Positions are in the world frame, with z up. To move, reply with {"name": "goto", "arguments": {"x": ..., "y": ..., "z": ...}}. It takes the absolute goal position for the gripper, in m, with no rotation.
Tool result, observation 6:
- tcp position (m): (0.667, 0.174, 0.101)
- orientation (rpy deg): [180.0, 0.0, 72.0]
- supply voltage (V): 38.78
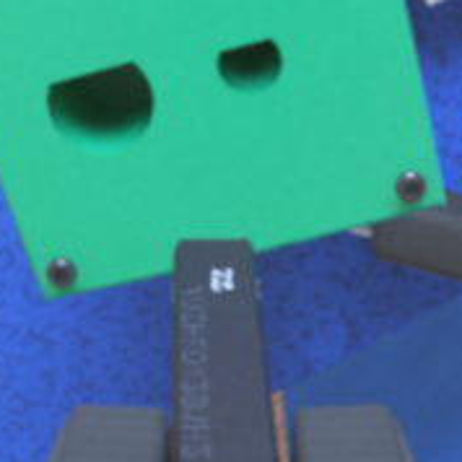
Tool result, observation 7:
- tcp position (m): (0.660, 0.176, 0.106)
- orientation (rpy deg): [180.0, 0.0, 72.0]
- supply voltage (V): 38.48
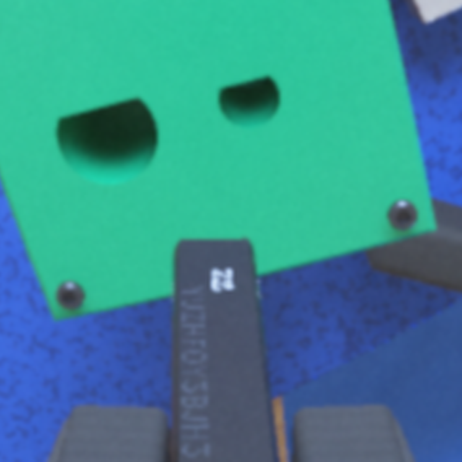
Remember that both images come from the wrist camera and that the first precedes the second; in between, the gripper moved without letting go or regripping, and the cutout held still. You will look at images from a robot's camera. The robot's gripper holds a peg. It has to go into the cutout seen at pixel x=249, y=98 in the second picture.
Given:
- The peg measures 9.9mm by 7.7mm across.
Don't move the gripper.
{"name": "goto", "arguments": {"x": 0.660, "y": 0.176, "z": 0.106}}

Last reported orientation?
[180.0, 0.0, 72.0]
